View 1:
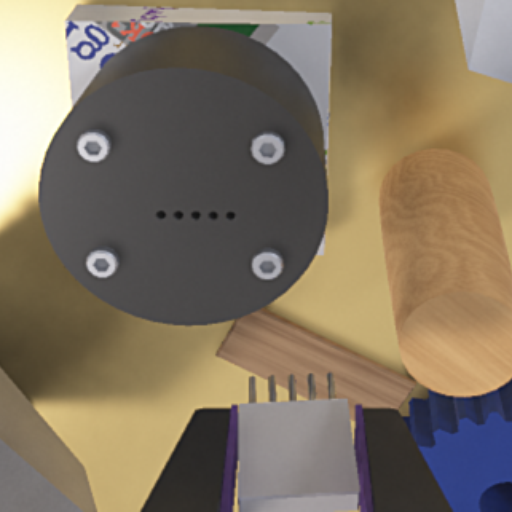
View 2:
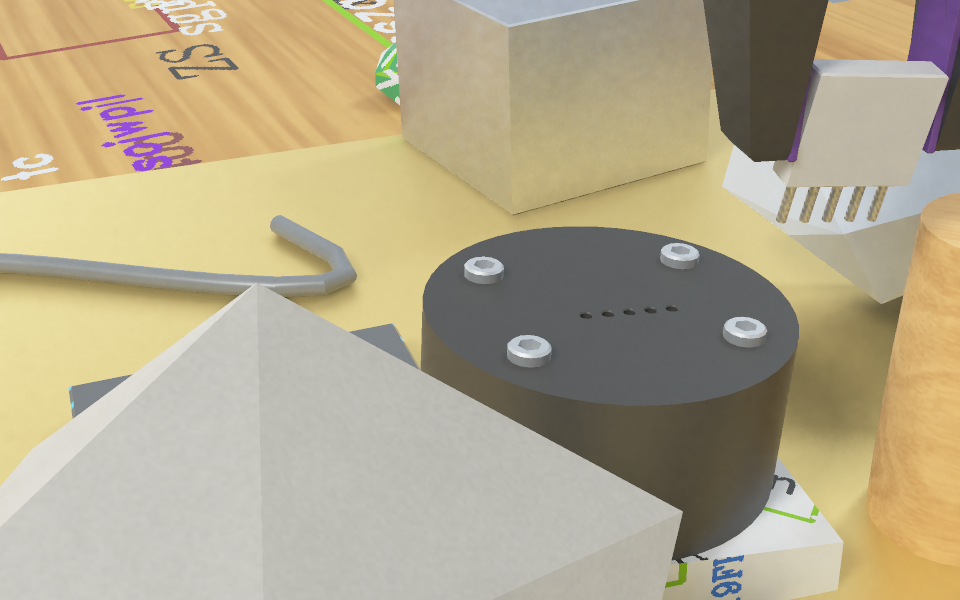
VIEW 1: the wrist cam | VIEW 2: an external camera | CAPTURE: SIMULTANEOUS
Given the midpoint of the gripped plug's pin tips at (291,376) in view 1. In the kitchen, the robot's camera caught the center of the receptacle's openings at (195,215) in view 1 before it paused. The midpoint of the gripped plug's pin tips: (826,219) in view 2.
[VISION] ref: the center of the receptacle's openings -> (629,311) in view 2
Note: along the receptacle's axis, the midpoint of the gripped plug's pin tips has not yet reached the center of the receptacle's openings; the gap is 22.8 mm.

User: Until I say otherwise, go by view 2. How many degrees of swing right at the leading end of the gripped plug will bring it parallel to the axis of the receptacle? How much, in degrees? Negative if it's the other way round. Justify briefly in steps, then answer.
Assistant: Leading end at (826,219)
20 mm back along its center line: (870,89)
If it were straight, that would be at (851,80)
The difference has a component of 18.8 px right
At about 7.93 px/mm, that's 18.8 / 7.93 = 2.4 mm
Its tail end leans asin(2.4 / 20) = 7° that way, so its leading end points left
Answer: 7
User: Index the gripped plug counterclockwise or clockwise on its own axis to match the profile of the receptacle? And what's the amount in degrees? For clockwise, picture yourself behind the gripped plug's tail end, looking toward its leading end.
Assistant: 1° clockwise
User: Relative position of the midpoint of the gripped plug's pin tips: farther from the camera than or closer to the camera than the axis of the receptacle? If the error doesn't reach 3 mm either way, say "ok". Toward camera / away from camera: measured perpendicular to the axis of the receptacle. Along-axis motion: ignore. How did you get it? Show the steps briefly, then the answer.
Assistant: View 2: leading end at (826,219), receptacle at (629,311)
View 1: leading end at (291,376), receptacle at (195,215)
Let g be the gap along the axis, d the offset away from view 2's camera, and s the offset to the right in view 2
s ≈ 26.0 mm
In view 2 it looks 15.6 mm out along the axis: 0.88 g + 0.47 d - 0.03 s = 15.6
In view 1 it looks 23.7 mm out along the axis: 0.53 g - 0.83 d + 0.2 s = 23.7
Solving: g = 22.8 mm, d = -7.8 mm
Answer: closer
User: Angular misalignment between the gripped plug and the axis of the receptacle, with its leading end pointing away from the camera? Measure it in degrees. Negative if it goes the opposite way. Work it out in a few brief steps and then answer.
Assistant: If it were straight, the gripped plug would be seen about 67° from end-on
It's seen about 62° from end-on
Its tail end leans 67 - 62 = 5° closer to the camera, so its leading end points farther from the camera
Answer: 5
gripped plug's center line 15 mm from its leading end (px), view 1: (296,455)
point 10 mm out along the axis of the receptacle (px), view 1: (189,243)
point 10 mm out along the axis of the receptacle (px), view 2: (636,253)
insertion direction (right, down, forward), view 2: [-0.05, 0.89, 0.46]
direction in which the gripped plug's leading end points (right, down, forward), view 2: [-0.14, 0.81, 0.57]
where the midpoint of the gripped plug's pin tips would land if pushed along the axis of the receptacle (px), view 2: (800,362)
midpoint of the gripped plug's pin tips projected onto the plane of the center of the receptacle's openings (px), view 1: (292,296)
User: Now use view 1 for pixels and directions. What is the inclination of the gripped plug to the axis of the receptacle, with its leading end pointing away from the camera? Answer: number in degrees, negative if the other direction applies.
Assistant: -8
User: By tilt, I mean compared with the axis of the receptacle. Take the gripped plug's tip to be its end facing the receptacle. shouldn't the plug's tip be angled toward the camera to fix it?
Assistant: no
